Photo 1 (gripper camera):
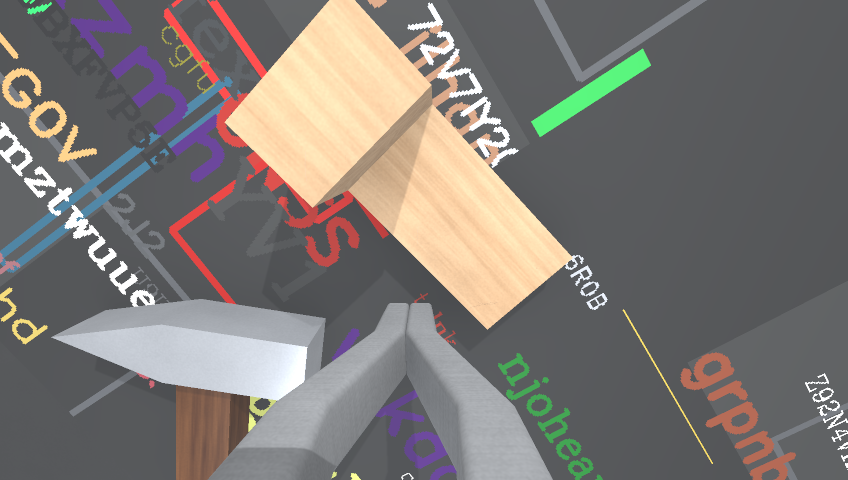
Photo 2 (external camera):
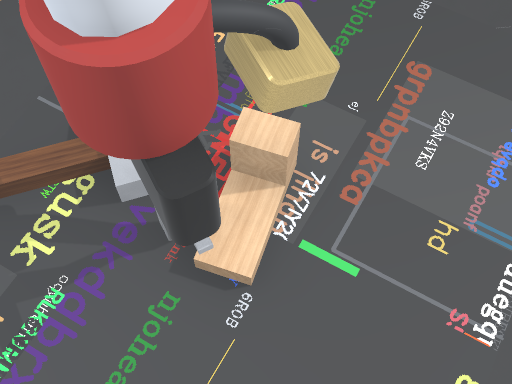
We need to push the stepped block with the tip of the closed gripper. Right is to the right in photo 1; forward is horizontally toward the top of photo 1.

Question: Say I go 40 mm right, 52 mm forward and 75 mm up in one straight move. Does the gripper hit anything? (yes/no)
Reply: no
